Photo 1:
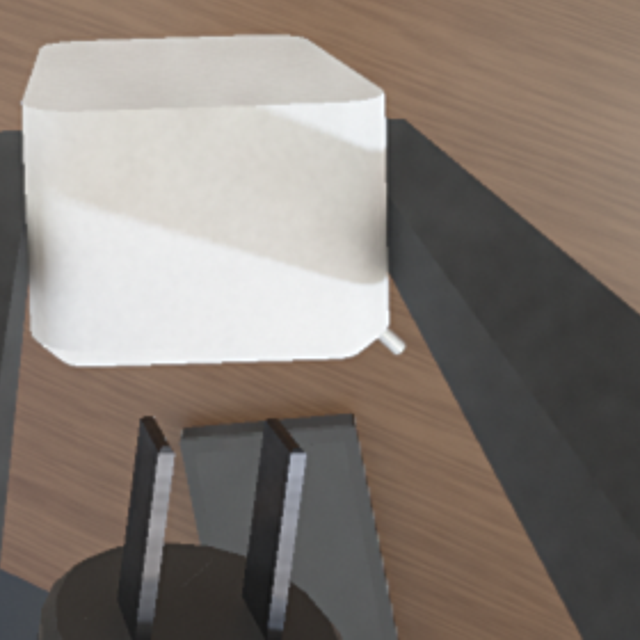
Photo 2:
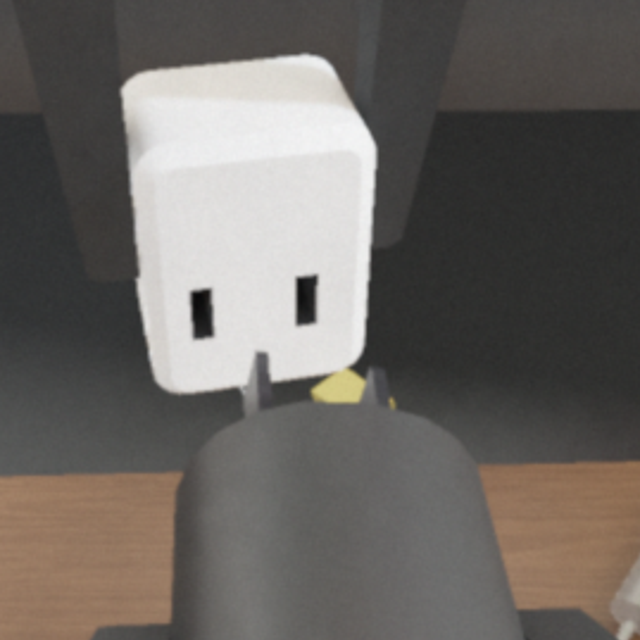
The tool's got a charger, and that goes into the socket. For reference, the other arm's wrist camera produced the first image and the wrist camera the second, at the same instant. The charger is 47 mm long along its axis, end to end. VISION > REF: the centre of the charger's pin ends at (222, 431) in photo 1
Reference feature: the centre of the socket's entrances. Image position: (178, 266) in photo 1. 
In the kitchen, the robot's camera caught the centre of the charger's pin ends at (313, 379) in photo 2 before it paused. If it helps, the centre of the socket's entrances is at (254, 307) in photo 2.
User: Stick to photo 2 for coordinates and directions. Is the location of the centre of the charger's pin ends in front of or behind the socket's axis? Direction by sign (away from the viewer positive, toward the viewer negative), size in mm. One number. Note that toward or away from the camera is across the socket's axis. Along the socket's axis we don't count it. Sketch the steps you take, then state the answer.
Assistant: Photo 2: leading end at (313, 379), socket at (254, 307)
Photo 1: leading end at (222, 431), socket at (178, 266)
Let g be the gap along the axis, d the offset away from photo 2's camera, and s the offset to the right in photo 2
s ≈ 3.7 mm
In photo 2 it looks 9.4 mm out along the axis: 0.62 g + 0.79 d - 0.02 s = 9.4
In photo 1 it looks 14.8 mm out along the axis: 0.94 g - 0.34 d + 0.06 s = 14.8
Solving: g = 15.5 mm, d = -0.1 mm
Final answer: -0.1

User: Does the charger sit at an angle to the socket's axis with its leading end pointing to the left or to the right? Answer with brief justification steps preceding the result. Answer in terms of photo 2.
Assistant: Leading end at (313, 379)
30 mm back along its center line: (338, 596)
If it were straight, that would be at (390, 596)
The difference has a component of 49.6 px to the left
At about 11.35 px/mm, that's 49.6 / 11.35 = 4.4 mm
Its tail end leans asin(4.4 / 30) = 8° that way, so its leading end points to the right
Final answer: Right

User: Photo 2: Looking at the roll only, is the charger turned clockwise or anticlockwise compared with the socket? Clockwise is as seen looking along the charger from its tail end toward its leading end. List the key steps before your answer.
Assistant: Across its leading end, its midline runs from (249, 370) to (375, 388)
Matched to the socket, that would run from (248, 381) to (378, 377)
So it's rolled about 13° clockwise
Final answer: Clockwise

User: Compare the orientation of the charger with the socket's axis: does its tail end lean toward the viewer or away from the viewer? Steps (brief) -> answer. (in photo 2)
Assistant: If it were straight, the charger would be seen about 43° from end-on
It's seen about 40° from end-on
Its tail end leans 43 - 40 = 3° toward the viewer, so its leading end points away from the viewer
Final answer: Toward

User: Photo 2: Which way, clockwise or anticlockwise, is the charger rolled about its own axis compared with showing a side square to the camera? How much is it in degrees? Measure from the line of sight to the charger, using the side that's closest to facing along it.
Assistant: Clockwise, 19°
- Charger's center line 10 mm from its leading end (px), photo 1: (208, 536)
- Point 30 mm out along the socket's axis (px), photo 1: (187, 575)
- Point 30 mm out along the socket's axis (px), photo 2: (311, 486)
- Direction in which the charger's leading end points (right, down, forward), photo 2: [-0.03, -0.65, 0.76]
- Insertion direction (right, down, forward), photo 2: [-0.19, -0.66, 0.73]
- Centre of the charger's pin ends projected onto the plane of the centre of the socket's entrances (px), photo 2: (283, 296)
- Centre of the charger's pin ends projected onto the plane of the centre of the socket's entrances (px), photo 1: (217, 269)
